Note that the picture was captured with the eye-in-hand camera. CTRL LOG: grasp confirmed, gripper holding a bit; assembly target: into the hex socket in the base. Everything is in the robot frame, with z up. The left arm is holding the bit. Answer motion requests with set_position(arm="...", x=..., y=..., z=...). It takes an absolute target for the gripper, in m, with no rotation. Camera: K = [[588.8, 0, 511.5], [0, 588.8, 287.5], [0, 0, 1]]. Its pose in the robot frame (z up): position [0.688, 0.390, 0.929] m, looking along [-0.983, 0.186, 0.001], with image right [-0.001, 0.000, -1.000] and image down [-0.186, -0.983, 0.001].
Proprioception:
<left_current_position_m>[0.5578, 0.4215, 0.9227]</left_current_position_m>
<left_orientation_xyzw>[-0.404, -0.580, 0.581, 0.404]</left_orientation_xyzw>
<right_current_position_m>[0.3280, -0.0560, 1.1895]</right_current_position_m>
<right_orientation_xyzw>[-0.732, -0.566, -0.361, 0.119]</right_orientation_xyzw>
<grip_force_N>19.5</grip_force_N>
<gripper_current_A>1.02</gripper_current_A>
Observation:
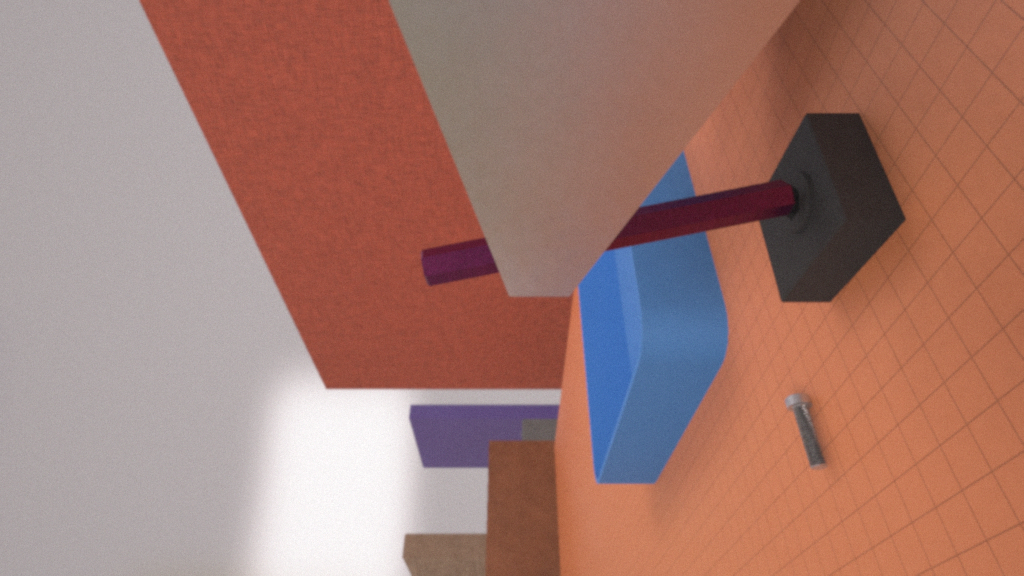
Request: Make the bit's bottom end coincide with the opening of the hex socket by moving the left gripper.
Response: set_position(arm="left", x=0.5536, y=0.4215, z=0.9197)

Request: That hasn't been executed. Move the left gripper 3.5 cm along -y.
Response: set_position(arm="left", x=0.5578, y=0.3865, z=0.9227)
